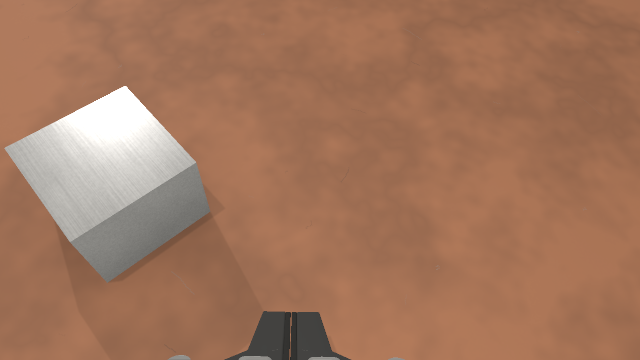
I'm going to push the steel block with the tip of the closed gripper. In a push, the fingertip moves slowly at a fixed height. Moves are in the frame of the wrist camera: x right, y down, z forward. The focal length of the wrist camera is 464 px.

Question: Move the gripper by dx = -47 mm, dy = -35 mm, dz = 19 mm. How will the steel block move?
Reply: It slides along with almost no turn.

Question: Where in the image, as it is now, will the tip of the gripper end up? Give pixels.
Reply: (141, 200)

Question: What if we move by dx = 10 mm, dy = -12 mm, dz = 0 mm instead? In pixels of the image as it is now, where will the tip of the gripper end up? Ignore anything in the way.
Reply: (327, 289)

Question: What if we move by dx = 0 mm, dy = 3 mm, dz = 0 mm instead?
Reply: (290, 345)
